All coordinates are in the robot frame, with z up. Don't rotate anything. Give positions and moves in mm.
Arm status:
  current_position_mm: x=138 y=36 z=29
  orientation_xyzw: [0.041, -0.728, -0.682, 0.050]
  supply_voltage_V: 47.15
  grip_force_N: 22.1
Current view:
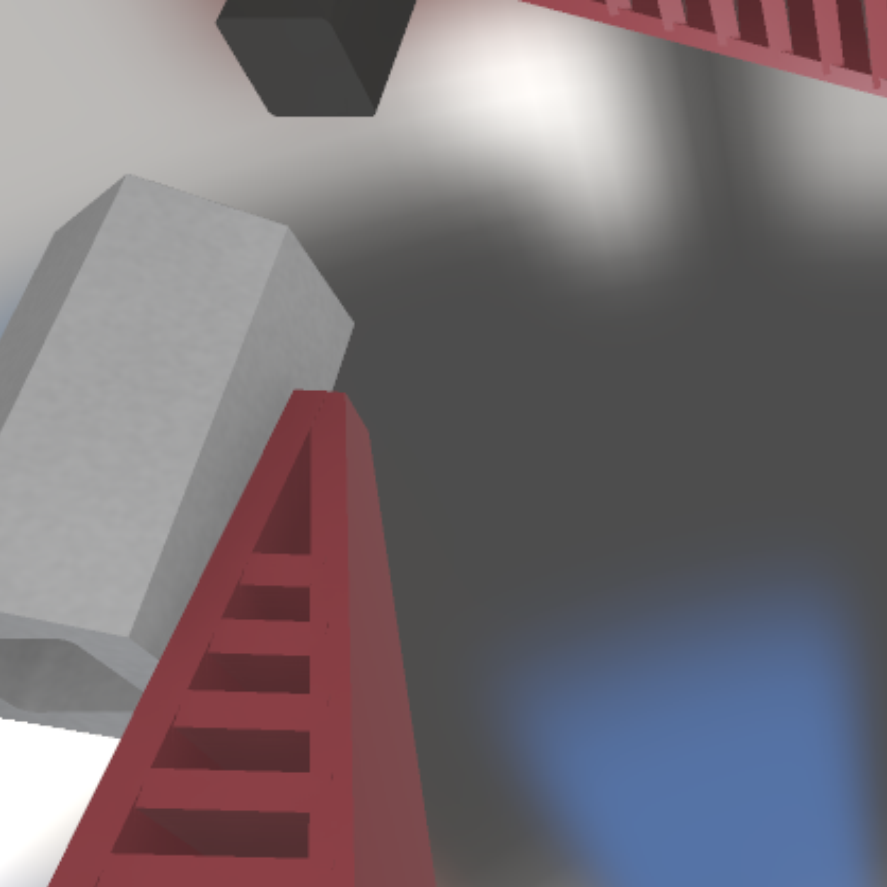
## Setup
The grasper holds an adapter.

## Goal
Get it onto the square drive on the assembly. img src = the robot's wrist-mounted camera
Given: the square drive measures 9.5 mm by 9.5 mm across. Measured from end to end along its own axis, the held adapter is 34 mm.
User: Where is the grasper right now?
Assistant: x=138 y=36 z=29
